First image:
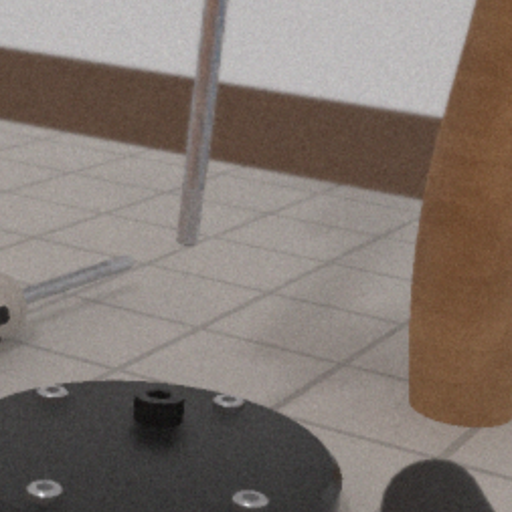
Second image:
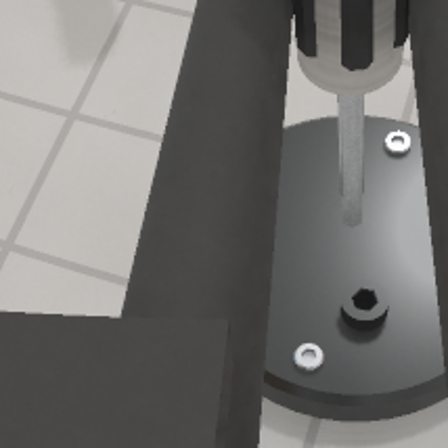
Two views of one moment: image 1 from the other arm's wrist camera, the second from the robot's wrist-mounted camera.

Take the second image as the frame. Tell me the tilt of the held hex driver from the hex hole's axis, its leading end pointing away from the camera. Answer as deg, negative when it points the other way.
2
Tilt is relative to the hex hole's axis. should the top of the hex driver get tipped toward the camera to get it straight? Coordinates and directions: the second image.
no
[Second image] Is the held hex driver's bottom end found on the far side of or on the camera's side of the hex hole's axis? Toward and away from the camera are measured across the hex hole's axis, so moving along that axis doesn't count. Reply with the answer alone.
far side
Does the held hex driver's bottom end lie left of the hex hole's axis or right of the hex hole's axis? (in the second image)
left
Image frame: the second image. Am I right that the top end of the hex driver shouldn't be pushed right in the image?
No
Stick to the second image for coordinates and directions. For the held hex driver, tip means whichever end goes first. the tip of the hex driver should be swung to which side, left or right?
left
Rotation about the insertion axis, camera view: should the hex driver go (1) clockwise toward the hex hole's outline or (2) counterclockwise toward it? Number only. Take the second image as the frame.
2
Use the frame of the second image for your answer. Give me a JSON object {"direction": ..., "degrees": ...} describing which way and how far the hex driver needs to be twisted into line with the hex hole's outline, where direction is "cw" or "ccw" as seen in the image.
{"direction": "ccw", "degrees": 18}
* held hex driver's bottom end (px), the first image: (186,243)
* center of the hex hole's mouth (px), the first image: (159,394)
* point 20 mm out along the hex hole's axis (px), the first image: (167,289)
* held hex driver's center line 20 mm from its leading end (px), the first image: (200,129)
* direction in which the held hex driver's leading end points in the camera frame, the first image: [-0.10, 0.94, 0.33]
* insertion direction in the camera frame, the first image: [-0.06, 0.93, 0.35]
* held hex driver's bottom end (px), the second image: (352,218)
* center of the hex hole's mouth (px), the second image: (364,299)
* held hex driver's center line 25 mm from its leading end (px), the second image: (351,143)
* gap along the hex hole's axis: 29.2 mm
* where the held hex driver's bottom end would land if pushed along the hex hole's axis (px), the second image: (349,294)
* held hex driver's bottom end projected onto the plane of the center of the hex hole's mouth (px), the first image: (174,399)
